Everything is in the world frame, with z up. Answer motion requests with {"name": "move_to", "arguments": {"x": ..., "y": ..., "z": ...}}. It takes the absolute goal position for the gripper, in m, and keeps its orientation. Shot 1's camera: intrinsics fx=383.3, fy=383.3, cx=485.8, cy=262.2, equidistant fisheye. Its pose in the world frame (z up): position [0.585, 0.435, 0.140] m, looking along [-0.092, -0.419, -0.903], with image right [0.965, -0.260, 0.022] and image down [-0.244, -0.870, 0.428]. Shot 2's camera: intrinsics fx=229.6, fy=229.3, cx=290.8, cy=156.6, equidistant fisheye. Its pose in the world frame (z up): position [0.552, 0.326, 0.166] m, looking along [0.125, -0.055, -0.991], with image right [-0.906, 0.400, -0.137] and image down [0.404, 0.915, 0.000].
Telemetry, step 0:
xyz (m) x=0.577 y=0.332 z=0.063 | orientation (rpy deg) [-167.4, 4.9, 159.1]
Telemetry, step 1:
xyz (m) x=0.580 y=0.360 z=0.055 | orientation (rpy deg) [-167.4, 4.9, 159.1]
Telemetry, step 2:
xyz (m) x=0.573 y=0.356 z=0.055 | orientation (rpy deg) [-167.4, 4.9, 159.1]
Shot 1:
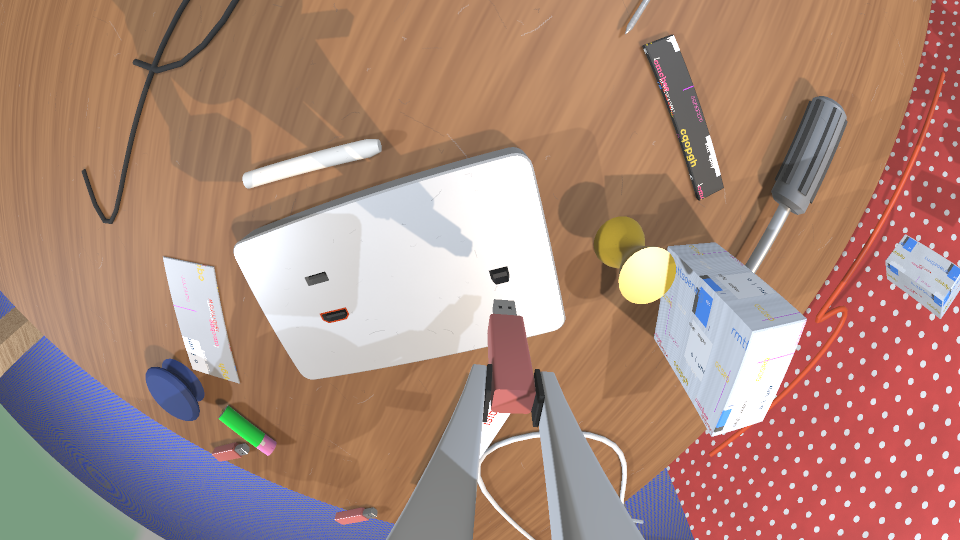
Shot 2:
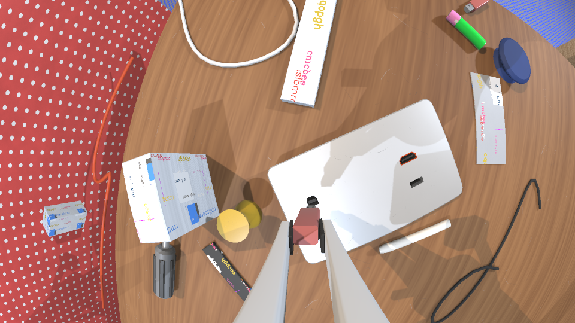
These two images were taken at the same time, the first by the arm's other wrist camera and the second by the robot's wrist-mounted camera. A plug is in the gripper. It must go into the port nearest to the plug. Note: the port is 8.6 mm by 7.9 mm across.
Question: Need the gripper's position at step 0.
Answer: x=0.577 y=0.332 z=0.063

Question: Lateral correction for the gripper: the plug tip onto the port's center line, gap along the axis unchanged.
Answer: {"name": "move_to", "arguments": {"x": 0.573, "y": 0.355, "z": 0.055}}

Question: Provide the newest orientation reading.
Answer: [-167.4, 4.9, 159.1]

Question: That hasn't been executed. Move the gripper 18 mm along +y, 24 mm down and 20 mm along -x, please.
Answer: {"name": "move_to", "arguments": {"x": 0.553, "y": 0.374, "z": 0.031}}
